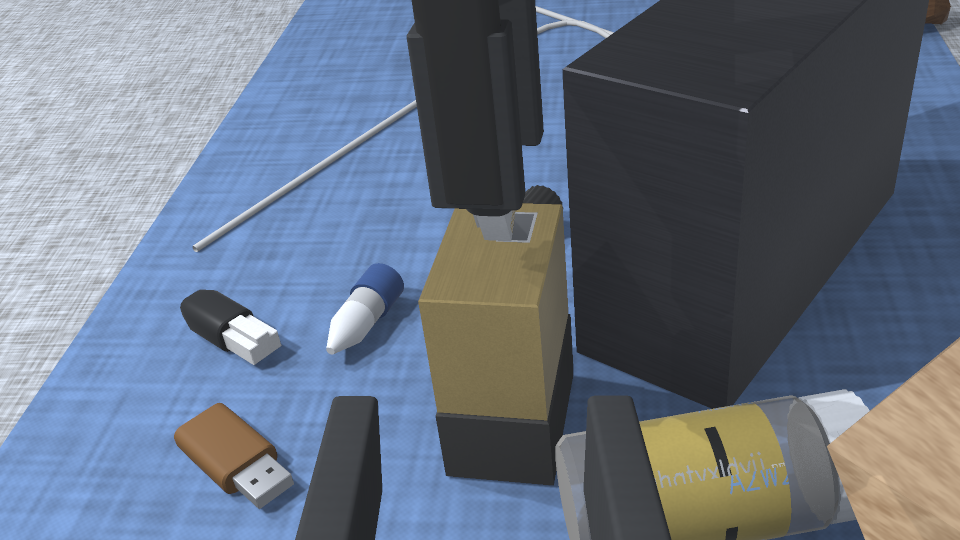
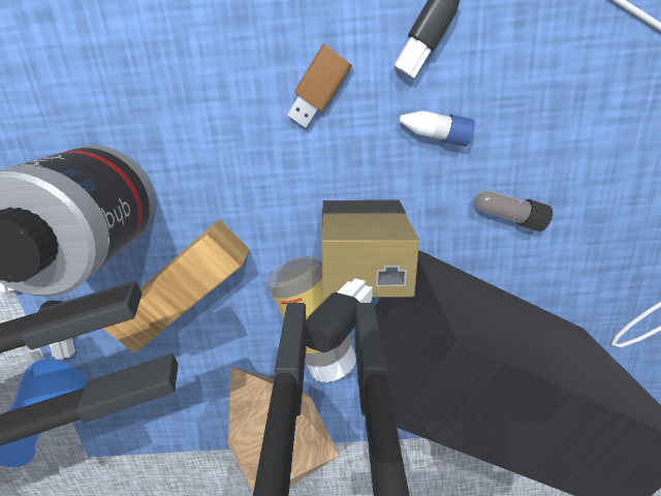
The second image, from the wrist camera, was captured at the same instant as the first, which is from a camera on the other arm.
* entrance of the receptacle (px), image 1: (517, 226)
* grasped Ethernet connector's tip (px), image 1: (501, 220)
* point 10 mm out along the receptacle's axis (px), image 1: (514, 194)
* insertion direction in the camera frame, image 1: [0.10, 0.80, 0.59]
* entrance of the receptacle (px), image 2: (391, 278)
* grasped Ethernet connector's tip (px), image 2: (360, 290)
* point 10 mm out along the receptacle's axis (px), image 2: (394, 288)
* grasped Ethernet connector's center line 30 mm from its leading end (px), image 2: (328, 326)
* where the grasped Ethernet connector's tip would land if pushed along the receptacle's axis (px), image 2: (358, 277)
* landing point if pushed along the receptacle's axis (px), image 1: (505, 261)
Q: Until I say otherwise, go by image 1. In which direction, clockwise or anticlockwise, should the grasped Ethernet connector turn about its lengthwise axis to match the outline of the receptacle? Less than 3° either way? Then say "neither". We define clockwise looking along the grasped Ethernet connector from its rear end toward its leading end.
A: neither
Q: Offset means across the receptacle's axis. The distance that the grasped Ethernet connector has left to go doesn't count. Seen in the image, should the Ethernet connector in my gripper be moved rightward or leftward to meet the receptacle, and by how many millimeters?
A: Rightward, 4 mm
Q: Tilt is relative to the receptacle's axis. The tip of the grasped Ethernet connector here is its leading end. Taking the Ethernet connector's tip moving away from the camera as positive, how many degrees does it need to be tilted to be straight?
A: -27°
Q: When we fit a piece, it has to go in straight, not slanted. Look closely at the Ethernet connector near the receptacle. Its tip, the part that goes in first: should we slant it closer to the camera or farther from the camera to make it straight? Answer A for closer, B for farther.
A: A
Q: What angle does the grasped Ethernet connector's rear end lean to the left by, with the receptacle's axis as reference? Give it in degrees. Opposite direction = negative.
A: 5
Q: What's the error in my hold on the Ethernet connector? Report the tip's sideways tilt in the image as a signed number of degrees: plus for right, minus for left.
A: 5°
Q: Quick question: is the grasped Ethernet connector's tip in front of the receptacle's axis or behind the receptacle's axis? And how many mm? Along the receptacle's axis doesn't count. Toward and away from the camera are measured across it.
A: in front, 15 mm
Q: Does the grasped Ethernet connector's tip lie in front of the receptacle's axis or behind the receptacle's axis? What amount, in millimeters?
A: in front, 15 mm
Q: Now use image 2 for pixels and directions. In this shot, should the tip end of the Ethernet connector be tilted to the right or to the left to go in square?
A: It should be tilted to the left.
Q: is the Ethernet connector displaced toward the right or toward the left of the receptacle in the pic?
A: toward the left
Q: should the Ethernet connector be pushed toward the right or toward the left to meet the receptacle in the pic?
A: toward the right
